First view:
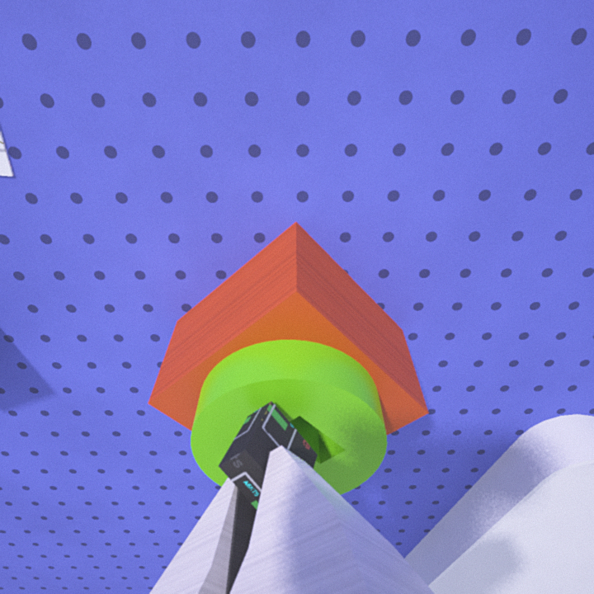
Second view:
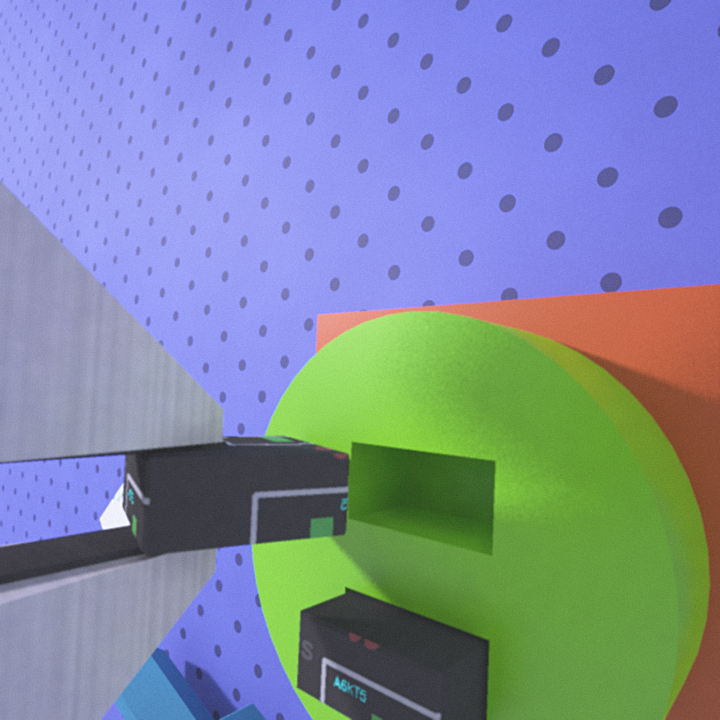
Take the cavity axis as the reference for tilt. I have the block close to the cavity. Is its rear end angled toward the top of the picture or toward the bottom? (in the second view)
Top
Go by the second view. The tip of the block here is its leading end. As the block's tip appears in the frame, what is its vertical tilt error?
Tip tilted down
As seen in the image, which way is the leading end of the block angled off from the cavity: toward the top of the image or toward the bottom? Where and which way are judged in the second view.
bottom
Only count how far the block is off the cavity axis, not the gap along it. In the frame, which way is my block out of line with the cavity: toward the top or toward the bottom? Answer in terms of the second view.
top
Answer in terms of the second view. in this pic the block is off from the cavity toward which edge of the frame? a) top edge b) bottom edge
a
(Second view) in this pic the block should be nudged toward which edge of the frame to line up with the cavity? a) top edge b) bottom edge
b
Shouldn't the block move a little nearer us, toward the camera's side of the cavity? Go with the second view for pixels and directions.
Yes
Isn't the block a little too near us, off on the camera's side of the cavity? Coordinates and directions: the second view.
No
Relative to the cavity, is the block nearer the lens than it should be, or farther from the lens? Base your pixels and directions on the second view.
Farther
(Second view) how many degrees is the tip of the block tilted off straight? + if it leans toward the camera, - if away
+20°
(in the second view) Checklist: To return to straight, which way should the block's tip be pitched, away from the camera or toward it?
The tip should be pitched 20° away from the camera.
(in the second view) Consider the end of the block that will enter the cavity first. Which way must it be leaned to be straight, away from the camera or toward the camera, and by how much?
Away from the camera, 20°
